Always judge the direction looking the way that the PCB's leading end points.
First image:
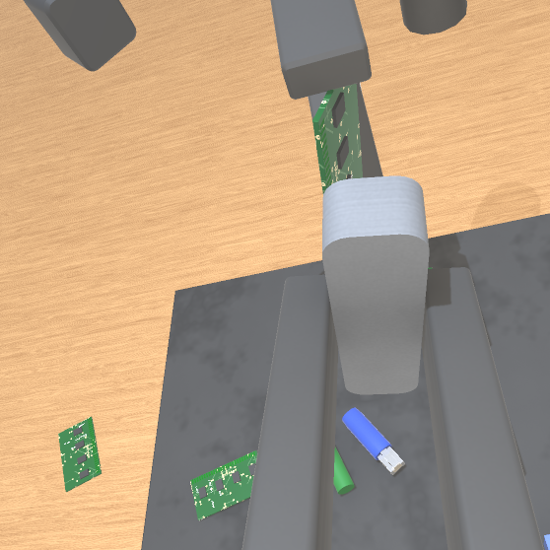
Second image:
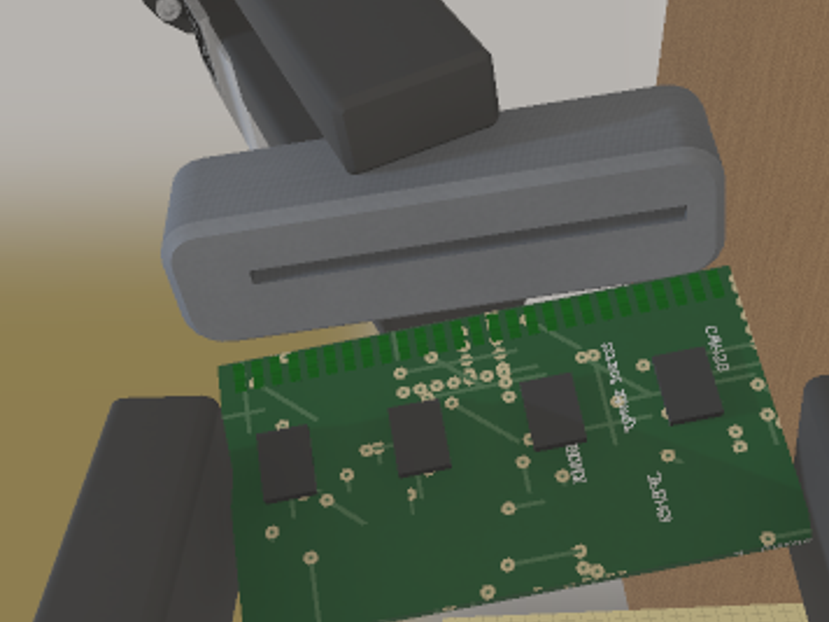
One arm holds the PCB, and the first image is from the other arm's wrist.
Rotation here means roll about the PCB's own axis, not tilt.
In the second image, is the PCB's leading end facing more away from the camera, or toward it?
Away
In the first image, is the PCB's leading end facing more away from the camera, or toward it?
Toward
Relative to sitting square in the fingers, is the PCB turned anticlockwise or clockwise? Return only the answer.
Anticlockwise
